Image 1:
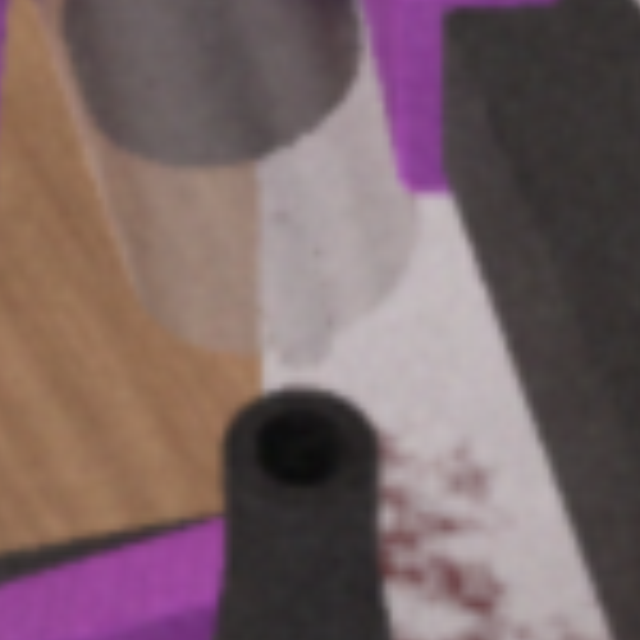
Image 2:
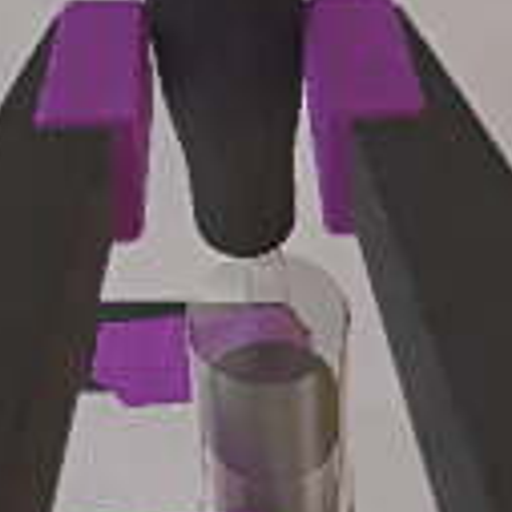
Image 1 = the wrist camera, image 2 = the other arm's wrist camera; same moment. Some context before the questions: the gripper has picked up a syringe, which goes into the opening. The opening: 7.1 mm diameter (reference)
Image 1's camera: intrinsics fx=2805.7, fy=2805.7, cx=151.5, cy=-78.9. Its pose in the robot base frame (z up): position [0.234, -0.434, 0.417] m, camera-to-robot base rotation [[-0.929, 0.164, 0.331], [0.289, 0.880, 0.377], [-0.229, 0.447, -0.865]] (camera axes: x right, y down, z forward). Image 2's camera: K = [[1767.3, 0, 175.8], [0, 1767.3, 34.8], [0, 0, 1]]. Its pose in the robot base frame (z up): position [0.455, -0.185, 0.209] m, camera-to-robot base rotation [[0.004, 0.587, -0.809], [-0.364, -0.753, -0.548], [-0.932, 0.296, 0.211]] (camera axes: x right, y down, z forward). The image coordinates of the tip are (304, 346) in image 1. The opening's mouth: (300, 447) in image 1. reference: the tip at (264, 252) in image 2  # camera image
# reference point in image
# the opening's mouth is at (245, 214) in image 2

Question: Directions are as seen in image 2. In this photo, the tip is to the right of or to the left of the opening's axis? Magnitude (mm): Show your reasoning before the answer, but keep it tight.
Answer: Tip at (264, 252), opening at (245, 214)
Gap along the axis ≈ 9.6 mm
Pushed straight in, it lands at (261, 212)
Its miss has a component of 16.3 px to the right
Scale that way ≈ 8.55 px/mm
Offset = 16.3 / 8.55 = 1.9 mm
So: 1.9 mm right
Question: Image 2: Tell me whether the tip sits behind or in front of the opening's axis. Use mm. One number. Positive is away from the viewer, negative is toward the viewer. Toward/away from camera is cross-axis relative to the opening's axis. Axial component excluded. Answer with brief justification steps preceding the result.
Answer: Image 2: tip at (264, 252), opening at (245, 214)
Image 1: tip at (304, 346), opening at (300, 447)
Let g be the gap along the axis, d the offset away from image 2's camera, and s the offset to the right in image 2
s ≈ 1.9 mm
In image 2 it looks 4.8 mm out along the axis: 0.51 g - 0.86 d + 0.01 s = 4.8
In image 1 it looks 0.4 mm across the axis (right is positive): 0.99 d + 0.13 s = 0.4
Solving: g = 9.6 mm, d = 0.2 mm
So: 0.2
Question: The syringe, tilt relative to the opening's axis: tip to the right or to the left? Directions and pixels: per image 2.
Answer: Right
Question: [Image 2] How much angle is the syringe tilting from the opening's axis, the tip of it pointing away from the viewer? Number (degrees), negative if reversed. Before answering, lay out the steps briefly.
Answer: Tip at (264, 252)
50 mm back along its center line: (273, 477)
If it were straight, that would be at (278, 422)
The difference has a component of 56.8 px toward the viewer
At about 6.64 px/mm, that's 56.8 / 6.64 = 8.6 mm
Its tail end leans asin(8.6 / 50) = 10° that way, so its tip points away from the viewer
So: 10
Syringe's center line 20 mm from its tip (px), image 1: (252, 165)
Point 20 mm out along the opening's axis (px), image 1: (298, 274)
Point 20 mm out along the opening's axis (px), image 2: (253, 295)
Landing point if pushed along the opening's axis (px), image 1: (305, 427)
